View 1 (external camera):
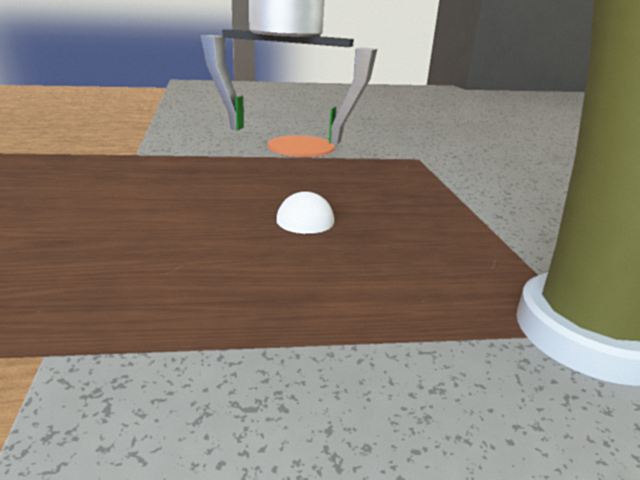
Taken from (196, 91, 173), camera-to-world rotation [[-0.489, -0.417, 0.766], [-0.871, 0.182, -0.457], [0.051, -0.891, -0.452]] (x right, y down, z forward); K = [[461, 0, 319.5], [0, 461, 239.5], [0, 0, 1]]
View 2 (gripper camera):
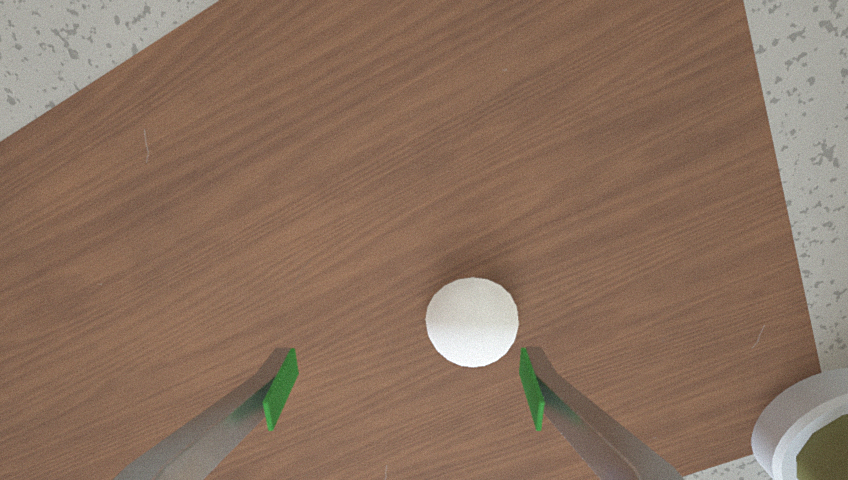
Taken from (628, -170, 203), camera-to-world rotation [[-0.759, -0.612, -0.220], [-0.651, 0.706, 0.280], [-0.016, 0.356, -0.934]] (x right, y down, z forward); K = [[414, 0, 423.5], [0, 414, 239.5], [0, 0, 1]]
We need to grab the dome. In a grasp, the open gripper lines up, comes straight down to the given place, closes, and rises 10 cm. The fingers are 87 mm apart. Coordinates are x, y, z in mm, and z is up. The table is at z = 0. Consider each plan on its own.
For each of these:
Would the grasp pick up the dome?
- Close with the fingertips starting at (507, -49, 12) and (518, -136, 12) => No
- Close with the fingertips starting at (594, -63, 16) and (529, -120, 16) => No
